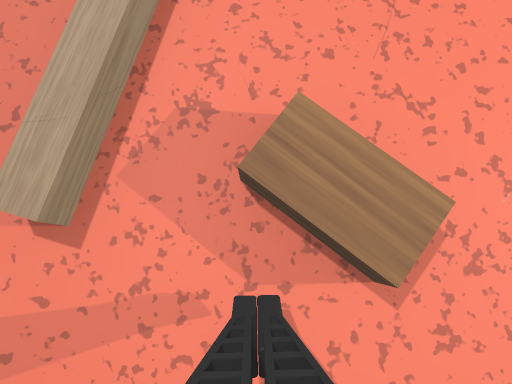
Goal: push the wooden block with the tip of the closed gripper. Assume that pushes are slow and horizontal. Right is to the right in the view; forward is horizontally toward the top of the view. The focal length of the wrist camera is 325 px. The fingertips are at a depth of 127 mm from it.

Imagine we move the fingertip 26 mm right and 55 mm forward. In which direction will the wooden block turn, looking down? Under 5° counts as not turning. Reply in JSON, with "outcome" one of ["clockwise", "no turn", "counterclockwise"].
{"outcome": "clockwise"}
